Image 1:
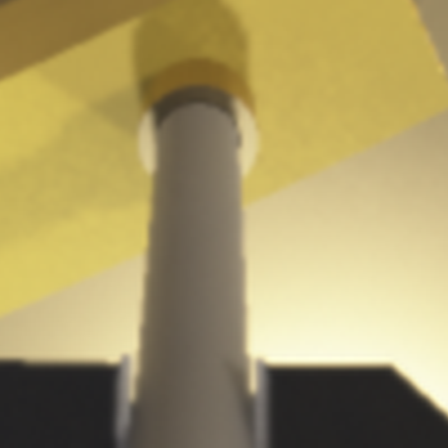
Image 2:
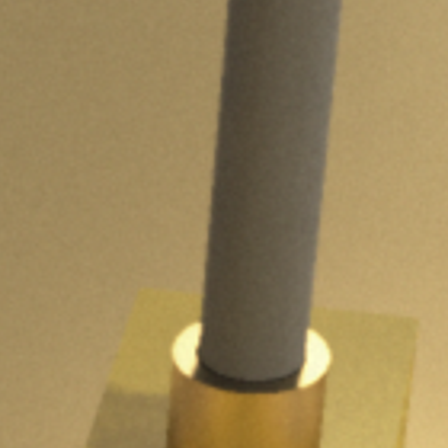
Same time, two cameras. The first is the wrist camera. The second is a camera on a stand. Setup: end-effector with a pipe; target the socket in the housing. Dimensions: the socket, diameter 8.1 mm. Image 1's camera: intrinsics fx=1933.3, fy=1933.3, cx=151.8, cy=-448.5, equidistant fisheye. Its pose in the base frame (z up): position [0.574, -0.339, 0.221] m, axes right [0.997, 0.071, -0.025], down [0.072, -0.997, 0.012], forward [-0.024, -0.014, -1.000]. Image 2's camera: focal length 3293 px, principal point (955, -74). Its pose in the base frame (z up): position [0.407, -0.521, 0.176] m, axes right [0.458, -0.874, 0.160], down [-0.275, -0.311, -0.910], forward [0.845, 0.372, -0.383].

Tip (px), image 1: (197, 142)
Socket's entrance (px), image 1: (198, 141)
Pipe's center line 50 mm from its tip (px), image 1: (193, 368)
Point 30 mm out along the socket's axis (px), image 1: (197, 258)
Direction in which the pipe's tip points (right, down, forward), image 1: [0.03, -0.02, 1.00]
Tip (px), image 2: (252, 351)
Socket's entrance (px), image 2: (251, 353)
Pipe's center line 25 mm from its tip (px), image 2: (281, 44)
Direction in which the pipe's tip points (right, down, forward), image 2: [-0.16, 0.91, 0.39]
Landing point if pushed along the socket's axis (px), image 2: (252, 353)
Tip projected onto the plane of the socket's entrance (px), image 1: (197, 142)
